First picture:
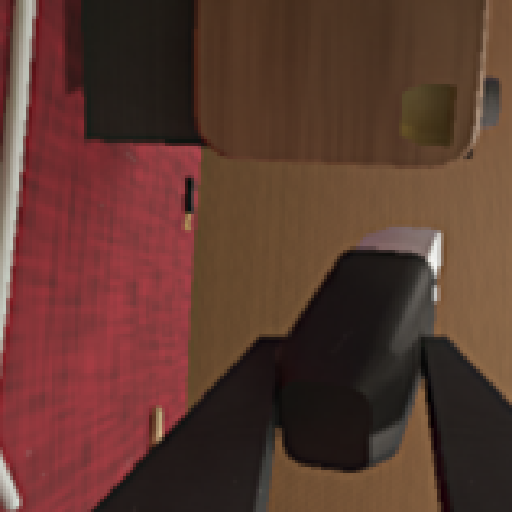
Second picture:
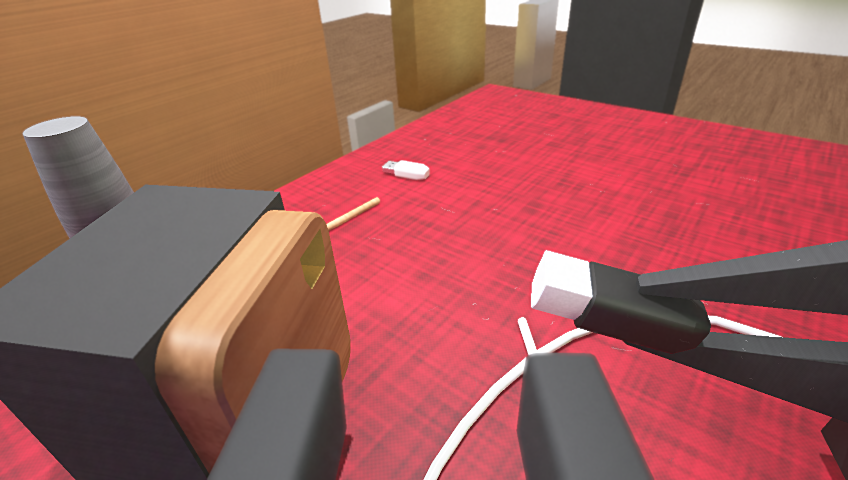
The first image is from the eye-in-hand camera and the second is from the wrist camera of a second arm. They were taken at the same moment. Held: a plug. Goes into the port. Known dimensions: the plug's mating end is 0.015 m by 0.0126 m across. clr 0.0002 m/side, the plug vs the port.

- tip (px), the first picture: (400, 268)
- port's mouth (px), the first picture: (428, 115)
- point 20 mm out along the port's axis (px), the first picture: (436, 138)
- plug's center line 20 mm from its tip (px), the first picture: (376, 321)
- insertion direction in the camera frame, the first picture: [0.00, -0.27, 0.96]
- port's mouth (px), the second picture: (314, 260)
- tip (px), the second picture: (538, 281)
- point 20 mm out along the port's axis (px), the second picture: (380, 265)
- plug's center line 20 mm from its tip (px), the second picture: (603, 299)
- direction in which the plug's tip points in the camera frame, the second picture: [-0.96, -0.26, 0.05]
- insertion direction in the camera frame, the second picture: [-0.98, -0.07, 0.18]
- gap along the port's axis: 65 mm
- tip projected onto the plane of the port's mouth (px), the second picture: (331, 265)
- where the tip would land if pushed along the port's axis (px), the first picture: (386, 153)

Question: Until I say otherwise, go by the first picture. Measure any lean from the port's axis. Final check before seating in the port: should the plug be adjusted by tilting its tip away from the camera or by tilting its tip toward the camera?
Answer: It should be adjusted by tilting its tip 5° toward the camera.

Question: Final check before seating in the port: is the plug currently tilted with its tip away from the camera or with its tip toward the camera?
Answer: It is tilted with its tip 5° away from the camera.

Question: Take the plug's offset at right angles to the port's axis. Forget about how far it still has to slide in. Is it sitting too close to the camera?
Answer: No

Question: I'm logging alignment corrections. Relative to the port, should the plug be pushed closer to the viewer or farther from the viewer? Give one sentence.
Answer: It should be pushed closer to the viewer.

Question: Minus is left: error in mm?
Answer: -12 mm

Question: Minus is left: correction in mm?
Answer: 12 mm

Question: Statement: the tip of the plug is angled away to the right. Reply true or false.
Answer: true

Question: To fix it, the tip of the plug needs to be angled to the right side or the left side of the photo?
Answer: It needs to be angled to the left side.

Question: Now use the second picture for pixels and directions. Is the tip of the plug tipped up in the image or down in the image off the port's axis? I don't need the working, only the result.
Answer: up
